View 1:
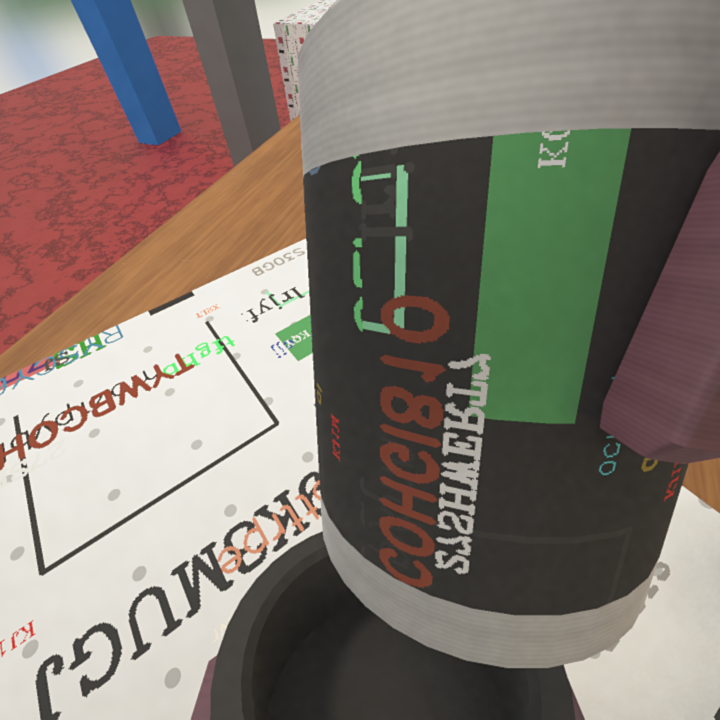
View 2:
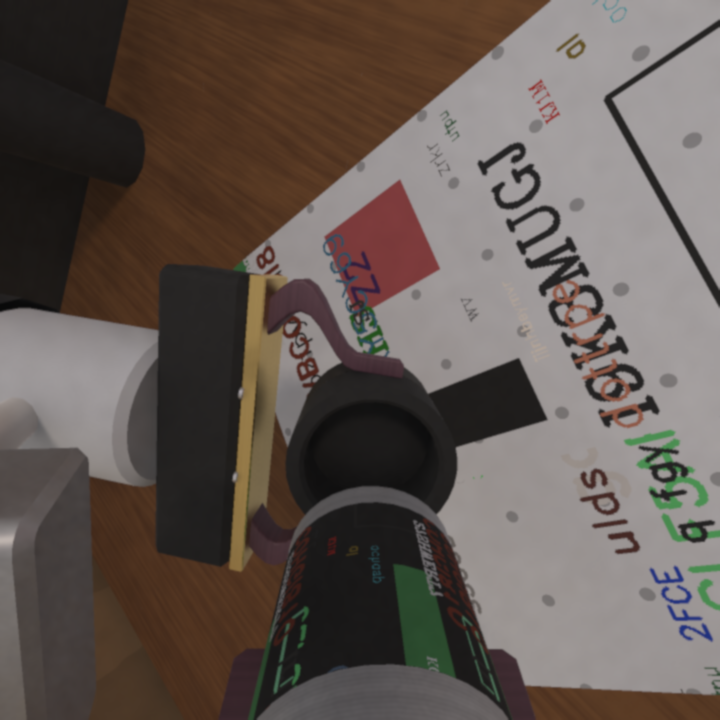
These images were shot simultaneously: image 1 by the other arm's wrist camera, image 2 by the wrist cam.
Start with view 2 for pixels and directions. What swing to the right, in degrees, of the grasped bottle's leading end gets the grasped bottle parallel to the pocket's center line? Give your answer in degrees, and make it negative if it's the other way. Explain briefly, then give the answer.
Leading end at (370, 553)
30 mm back along its center line: (375, 658)
If it were straight, that would be at (375, 658)
The difference has a component of 0.0 px to the left
At about 4.77 px/mm, that's 0.0 / 4.77 = 0.0 mm
Its back end leans asin(0.0 / 30) = 0° that way
Answer: 0
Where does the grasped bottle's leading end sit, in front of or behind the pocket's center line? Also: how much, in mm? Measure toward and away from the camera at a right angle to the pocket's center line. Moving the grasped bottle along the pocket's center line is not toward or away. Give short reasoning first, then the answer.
View 2: leading end at (370, 553), pocket at (371, 468)
View 1: leading end at (466, 519), pocket at (387, 639)
Let g be the gap along the axis, d the offset away from view 2's camera, and s the offset to the right in view 2
s ≈ -2.1 mm
In view 2 it looks 23.4 mm out along the axis: 0.49 g + 0.87 d + 0.01 s = 23.4
In view 1 it looks 12.2 mm across the axis (right is positive): 0.96 d - 0.28 s = 12.2
Solving: g = 26.3 mm, d = 12.1 mm
Answer: behind, 12.1 mm
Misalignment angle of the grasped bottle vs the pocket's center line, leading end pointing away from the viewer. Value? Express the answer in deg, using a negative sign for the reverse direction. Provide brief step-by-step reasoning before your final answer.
If it were straight, the grasped bottle would be seen about 40° from end-on
It's seen about 40° from end-on
Its back end leans 40 - 40 = 0°
Answer: 0
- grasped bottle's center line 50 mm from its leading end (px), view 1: (500, 170)
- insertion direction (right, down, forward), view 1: [0.01, 0.95, 0.32]
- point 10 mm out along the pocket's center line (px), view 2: (372, 484)
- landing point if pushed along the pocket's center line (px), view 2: (367, 499)
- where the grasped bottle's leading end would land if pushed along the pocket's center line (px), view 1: (455, 637)
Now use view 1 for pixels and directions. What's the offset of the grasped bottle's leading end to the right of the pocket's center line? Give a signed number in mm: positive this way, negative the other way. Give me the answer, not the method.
+12.0
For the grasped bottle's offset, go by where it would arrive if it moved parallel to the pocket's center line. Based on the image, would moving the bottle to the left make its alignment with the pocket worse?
No
